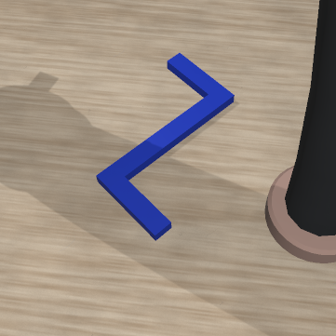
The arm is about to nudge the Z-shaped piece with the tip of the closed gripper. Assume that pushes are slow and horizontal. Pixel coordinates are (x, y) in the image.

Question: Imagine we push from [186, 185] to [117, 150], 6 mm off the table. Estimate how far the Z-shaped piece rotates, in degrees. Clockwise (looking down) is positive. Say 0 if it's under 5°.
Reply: 19
